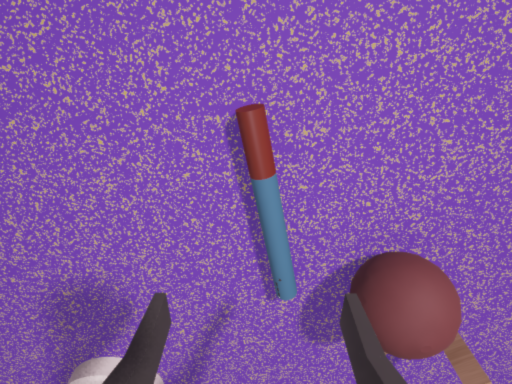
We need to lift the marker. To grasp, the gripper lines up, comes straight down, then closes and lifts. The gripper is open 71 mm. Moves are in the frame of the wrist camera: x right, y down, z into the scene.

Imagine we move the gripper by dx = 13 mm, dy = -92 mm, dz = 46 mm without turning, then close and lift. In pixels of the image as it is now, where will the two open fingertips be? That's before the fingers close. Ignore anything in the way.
[215, 113] and [342, 113]

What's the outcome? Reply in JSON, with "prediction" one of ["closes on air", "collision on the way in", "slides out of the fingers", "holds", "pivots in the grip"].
{"prediction": "holds"}

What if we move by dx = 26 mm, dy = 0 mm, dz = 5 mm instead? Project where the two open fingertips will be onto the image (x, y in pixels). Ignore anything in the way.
[234, 303] and [401, 304]

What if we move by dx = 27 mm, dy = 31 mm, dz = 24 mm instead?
[239, 352] and [383, 353]

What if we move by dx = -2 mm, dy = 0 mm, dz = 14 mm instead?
[173, 296] and [328, 296]

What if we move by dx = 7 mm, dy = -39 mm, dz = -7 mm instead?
[182, 215] and [366, 216]

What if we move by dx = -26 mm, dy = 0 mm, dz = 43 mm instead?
[143, 278] and [272, 279]

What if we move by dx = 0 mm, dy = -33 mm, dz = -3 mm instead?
[166, 229] and [344, 229]

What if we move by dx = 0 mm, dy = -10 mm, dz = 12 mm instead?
[176, 276] and [334, 277]
